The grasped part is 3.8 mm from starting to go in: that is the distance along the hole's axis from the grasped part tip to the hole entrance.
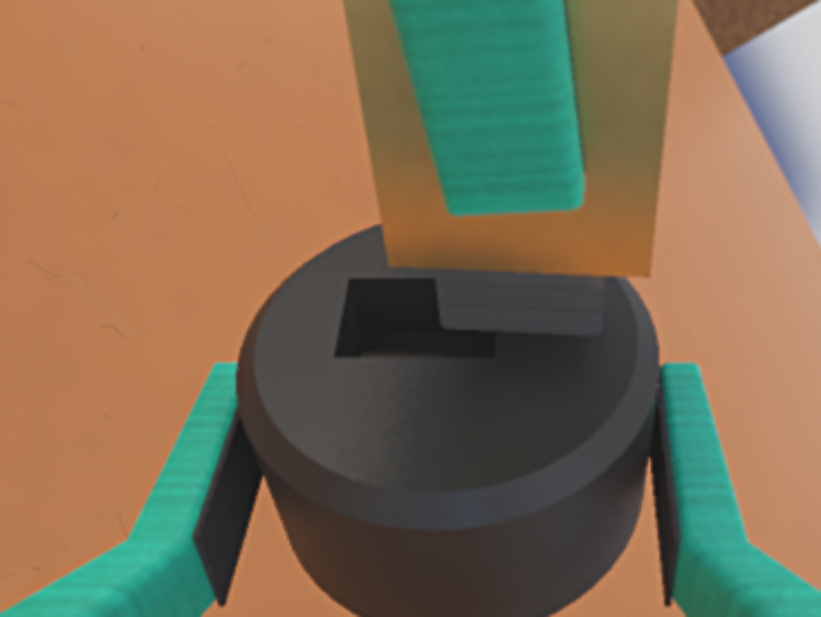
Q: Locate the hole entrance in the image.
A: (419, 316)
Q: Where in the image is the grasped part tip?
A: (526, 295)
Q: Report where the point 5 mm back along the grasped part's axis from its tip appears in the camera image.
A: (524, 258)
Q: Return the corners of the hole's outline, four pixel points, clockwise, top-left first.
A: (348, 278), (499, 278), (495, 358), (333, 358)
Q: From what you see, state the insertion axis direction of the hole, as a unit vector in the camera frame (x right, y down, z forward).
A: [0.00, 0.64, 0.76]
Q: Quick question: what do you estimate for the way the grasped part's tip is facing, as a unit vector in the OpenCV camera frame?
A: [0.00, 0.64, 0.77]
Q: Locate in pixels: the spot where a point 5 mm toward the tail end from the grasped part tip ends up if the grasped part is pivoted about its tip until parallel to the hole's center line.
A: (525, 258)
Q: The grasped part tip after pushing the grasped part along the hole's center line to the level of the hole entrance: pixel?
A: (526, 321)
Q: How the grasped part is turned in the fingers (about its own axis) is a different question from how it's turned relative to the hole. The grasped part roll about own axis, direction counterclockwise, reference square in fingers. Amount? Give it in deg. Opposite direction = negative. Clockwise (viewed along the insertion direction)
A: 0
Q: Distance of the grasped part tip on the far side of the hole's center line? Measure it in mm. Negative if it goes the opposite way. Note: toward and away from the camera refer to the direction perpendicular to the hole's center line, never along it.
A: -2.0
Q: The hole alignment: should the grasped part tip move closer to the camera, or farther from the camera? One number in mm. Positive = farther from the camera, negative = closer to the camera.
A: 2.0
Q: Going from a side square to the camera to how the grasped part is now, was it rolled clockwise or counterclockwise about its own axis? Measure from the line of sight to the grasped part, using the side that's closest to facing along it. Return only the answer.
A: clockwise
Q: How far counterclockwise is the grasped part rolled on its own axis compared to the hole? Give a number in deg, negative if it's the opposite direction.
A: -4
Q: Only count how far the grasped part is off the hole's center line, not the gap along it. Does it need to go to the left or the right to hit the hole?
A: left
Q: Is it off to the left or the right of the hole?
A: right
